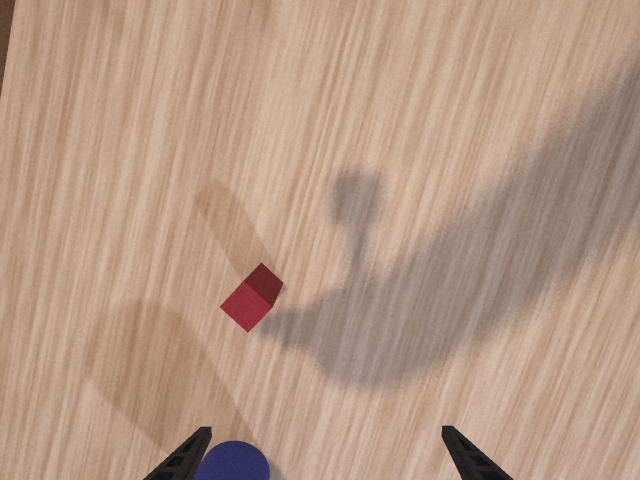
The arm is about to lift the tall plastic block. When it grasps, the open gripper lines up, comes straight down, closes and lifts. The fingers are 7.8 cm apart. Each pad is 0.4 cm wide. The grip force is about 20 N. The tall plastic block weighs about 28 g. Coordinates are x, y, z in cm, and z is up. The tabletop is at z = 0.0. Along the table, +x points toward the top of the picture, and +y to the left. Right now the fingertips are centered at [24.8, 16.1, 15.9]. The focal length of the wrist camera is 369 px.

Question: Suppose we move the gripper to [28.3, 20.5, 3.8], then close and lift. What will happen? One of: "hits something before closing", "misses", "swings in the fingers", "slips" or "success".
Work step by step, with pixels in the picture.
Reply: Open fingertips: [198, 263] and [318, 262]
Their height above the table: 3.8 cm
Way in: clear.
Between the pads: nothing. They close 0.5 cm to the side of it.
Answer: misses
